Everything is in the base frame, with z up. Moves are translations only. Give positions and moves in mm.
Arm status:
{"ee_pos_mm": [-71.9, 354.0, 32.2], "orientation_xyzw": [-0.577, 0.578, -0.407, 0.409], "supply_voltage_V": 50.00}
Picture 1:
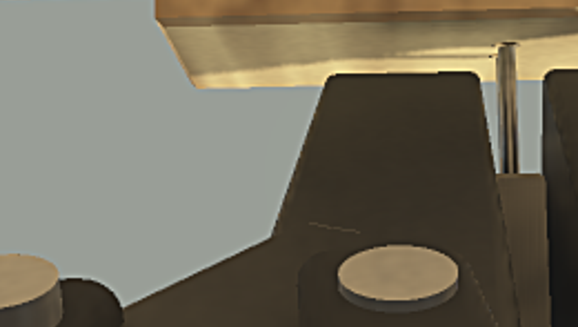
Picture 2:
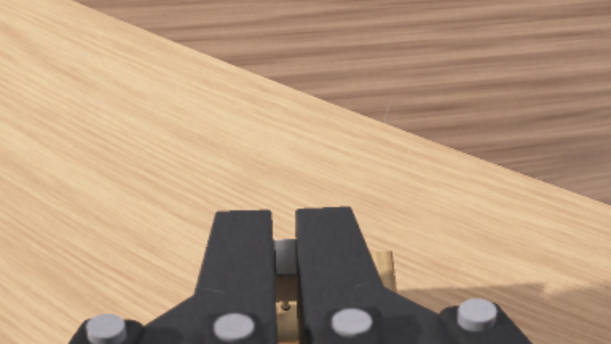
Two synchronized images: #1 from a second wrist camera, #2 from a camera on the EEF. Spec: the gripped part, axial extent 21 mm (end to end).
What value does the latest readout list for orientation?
[-0.577, 0.578, -0.407, 0.409]
